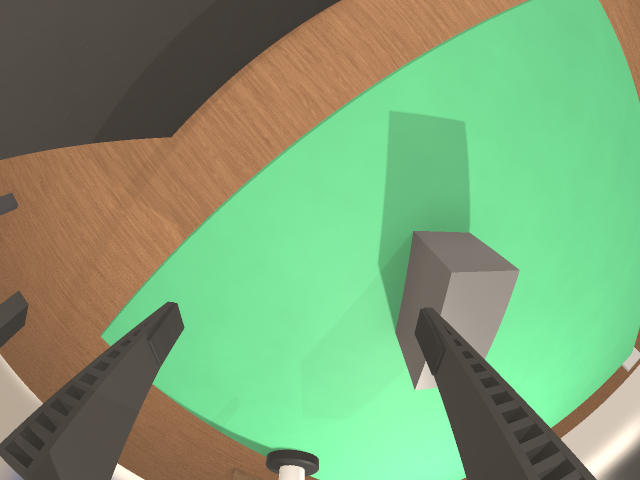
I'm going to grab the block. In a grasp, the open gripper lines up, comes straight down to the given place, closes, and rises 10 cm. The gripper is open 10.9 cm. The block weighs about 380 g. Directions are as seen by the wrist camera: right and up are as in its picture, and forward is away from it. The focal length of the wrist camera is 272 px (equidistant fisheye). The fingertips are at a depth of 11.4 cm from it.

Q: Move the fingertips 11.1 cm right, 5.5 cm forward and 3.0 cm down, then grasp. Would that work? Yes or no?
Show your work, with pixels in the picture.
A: Open fingertips: (388, 339) and (515, 324)
Their height above the table: 6.7 cm
Way in: clear.
The fingers overlap it by 0.7 cm from their tips.
Width at the pads: 5.4 cm
Once gripped, the pads press on it head-on.
Weight: about 380 g
Center of mass: (447, 309), 0.1 cm horizontally from the middle of where it's gripped
The pads can hold that.
Answer: Yes

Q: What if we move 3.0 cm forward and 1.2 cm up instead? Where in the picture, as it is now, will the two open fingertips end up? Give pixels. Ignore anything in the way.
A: (205, 281) and (399, 284)

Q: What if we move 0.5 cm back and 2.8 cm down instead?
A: (183, 371) and (414, 379)

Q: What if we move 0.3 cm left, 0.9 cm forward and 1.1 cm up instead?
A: (183, 289) and (406, 293)

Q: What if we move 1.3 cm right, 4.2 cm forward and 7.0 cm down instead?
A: (241, 398) and (404, 399)
